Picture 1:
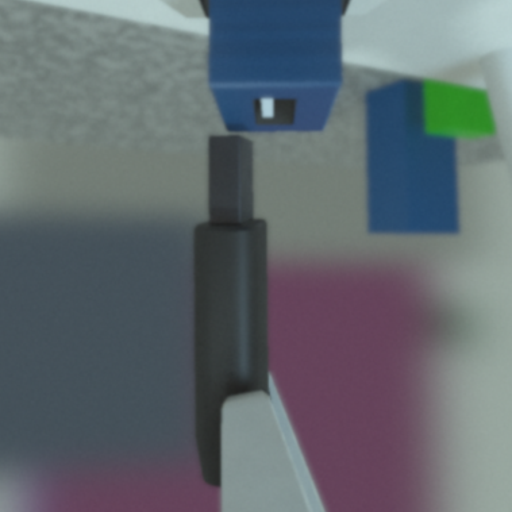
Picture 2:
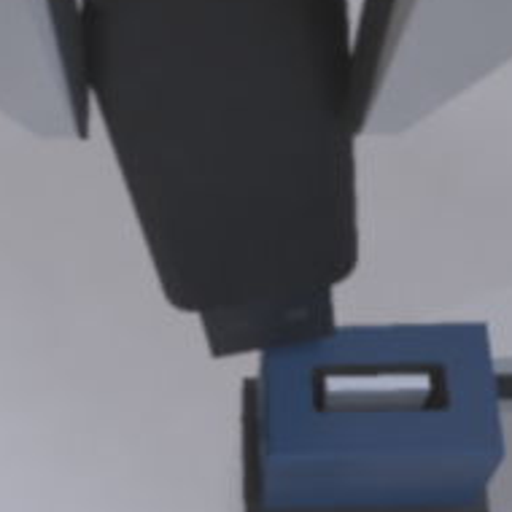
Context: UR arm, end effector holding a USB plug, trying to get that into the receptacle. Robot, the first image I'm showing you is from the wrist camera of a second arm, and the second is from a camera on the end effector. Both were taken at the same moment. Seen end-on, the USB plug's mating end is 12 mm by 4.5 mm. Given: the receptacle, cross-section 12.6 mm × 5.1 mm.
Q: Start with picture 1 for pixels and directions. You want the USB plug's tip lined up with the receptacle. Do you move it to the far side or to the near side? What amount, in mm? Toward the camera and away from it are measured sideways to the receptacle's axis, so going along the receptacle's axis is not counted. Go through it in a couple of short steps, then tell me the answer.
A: Picture 1: tip at (231, 138), receptacle at (274, 113)
Picture 2: tip at (270, 329), receptacle at (379, 387)
Let g be the gap along the axis, d the offset away from picture 1's camera, and s the offset to the right in picture 1
s ≈ -5.7 mm
In picture 1 it looks 3.5 mm out along the axis: 0.97 g + 0.26 d + 0.01 s = 3.5
In picture 2 it looks -11.5 mm across the axis (right is positive): -0.96 d + 0.29 s = -11.5
Solving: g = 0.9 mm, d = 10.3 mm
=> 10.3 mm to the near side

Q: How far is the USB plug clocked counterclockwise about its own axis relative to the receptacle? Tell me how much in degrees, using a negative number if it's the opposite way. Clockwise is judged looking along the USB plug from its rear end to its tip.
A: 6

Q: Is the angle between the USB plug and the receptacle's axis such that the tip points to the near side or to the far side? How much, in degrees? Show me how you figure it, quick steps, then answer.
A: If it were straight, the USB plug would be seen about 78° from end-on
It's seen about 85° from end-on
Its rear end leans 85 - 78 = 7° to the far side, so its tip points to the near side
=> 7° to the near side

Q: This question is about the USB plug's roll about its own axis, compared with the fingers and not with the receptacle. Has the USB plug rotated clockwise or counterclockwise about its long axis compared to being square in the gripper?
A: Counterclockwise
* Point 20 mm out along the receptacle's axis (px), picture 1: (274, 275)
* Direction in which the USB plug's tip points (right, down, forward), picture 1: [-0.01, -1.00, 0.01]
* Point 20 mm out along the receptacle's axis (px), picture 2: (414, 269)
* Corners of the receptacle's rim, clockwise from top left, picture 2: (310, 365), (444, 361), (450, 410), (313, 413)
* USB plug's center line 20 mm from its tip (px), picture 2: (247, 206)
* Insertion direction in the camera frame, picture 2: [0.08, 0.40, 0.91]
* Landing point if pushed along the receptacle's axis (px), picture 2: (270, 334)
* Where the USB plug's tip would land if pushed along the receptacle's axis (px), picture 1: (232, 131)
